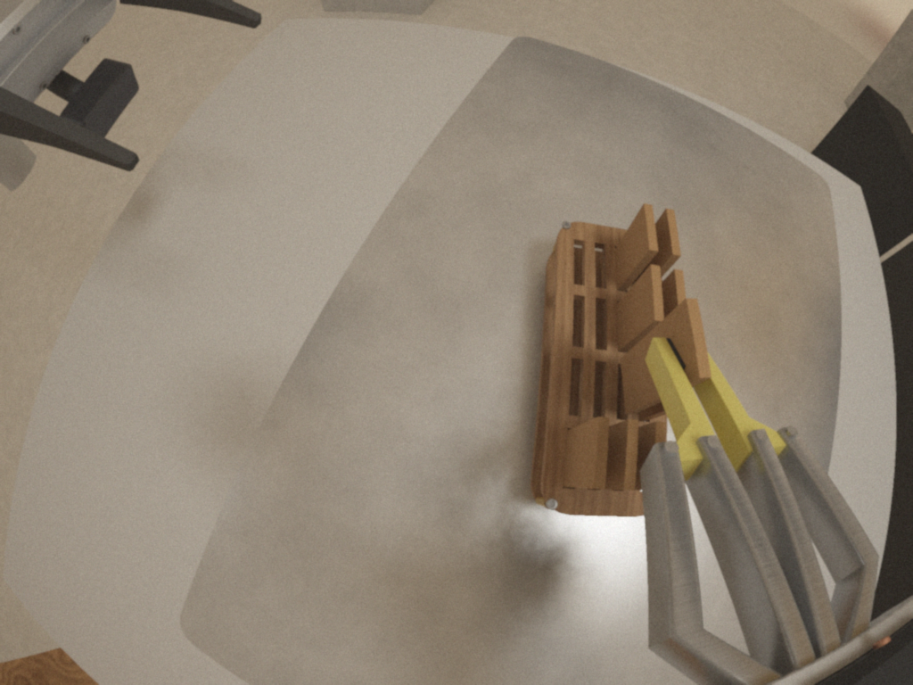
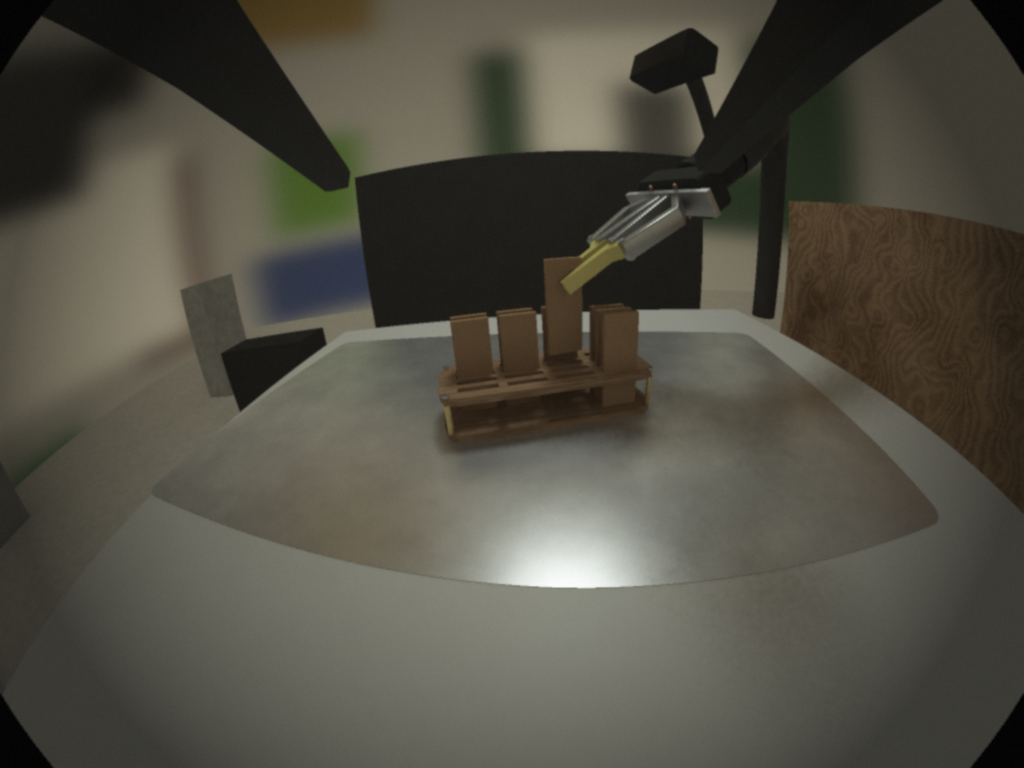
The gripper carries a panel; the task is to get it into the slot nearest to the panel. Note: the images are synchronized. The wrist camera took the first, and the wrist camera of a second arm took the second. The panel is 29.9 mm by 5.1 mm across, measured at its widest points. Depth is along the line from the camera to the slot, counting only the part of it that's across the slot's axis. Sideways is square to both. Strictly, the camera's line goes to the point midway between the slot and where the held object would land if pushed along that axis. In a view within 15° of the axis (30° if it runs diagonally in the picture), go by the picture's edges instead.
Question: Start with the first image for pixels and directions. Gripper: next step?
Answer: Swing the panel's back end 2° away from the camera, pivoting on its leading end. Twist it 7° clockwise, as seen from its back end. Move the panel 1.4 mm down in the image and 1.2 mm away from the camera. Then slide it straight in.
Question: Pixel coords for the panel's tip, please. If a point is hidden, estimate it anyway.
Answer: (627, 386)
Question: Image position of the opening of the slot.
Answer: (623, 391)
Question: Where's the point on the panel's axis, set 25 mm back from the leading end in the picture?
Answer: (645, 374)
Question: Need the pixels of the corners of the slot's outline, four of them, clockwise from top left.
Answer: (617, 363), (629, 364), (627, 420), (616, 419)
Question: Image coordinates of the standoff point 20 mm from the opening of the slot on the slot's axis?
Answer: (637, 383)
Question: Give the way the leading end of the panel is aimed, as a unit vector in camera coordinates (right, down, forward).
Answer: [0.03, 0.33, 0.94]
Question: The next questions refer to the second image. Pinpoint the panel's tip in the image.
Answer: (564, 351)
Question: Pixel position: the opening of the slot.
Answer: (565, 362)
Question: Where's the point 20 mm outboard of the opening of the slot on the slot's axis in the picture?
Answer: (564, 340)
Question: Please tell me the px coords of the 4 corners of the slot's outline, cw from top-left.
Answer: (546, 363), (581, 359), (583, 362), (548, 366)
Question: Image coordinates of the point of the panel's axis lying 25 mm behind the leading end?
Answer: (564, 323)
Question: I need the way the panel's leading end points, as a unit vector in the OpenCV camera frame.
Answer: [0.07, 0.89, 0.45]
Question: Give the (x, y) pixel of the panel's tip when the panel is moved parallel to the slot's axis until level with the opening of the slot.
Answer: (565, 363)
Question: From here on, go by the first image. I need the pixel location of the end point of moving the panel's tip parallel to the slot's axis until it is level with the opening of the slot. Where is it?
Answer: (620, 390)
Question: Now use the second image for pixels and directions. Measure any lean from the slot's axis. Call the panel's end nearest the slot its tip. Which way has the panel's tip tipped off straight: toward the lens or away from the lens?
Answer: Away from the lens, by 2°.
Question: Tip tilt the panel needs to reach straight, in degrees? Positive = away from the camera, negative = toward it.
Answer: -2°
